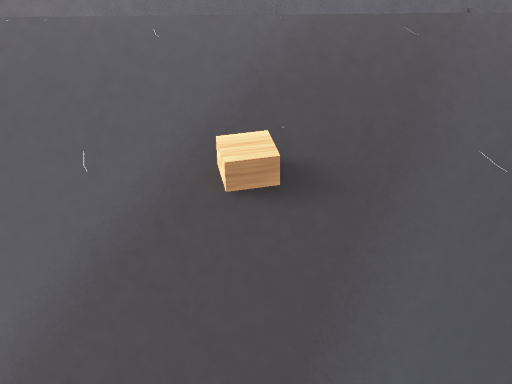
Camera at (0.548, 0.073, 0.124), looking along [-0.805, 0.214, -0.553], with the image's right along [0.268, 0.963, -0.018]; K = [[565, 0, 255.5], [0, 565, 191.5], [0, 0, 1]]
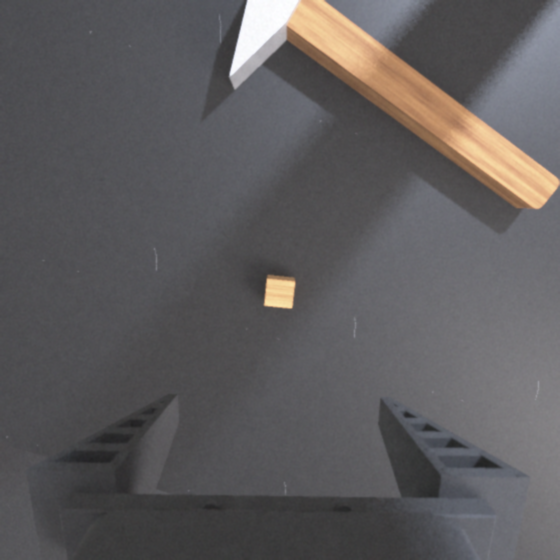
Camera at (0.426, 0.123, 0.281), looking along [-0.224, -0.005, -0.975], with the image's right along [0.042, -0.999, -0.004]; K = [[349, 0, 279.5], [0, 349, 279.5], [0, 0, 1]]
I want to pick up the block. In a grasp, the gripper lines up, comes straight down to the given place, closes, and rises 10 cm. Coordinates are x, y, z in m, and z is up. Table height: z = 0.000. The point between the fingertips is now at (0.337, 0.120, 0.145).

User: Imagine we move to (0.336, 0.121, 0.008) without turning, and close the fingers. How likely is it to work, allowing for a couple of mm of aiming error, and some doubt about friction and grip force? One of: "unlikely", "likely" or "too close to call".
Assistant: too close to call

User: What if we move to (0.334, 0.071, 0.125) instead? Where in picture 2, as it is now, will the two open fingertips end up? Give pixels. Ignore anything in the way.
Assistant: (288, 393) and (465, 396)

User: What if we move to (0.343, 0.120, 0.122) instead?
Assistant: (191, 369) and (367, 371)

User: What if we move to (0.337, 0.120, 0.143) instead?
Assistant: (179, 405) and (378, 408)

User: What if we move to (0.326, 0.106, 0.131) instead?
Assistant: (216, 412) and (397, 414)

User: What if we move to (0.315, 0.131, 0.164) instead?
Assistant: (139, 483) and (360, 486)

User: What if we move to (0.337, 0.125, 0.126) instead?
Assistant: (179, 385) and (358, 387)

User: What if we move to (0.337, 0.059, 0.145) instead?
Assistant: (318, 413) and (518, 416)
